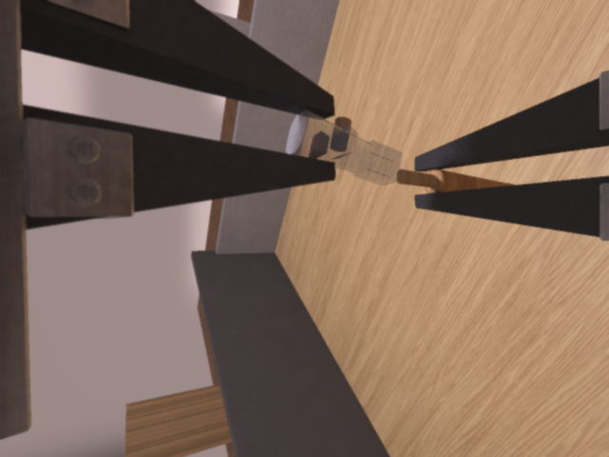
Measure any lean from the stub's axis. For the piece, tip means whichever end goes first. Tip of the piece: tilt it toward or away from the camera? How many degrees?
Away, 19°

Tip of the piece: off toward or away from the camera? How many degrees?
Toward, 19°

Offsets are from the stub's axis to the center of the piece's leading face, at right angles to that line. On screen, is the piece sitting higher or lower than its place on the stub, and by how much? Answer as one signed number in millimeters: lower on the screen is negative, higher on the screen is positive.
+2.1 mm

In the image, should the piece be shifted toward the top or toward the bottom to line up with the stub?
Toward the bottom

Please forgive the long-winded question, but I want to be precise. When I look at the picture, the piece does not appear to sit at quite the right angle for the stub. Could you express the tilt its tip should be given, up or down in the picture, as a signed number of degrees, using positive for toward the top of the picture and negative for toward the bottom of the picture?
+10°

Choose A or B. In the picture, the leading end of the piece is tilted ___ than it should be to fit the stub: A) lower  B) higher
A

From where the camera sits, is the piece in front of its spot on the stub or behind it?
behind

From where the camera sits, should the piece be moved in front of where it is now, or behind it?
in front
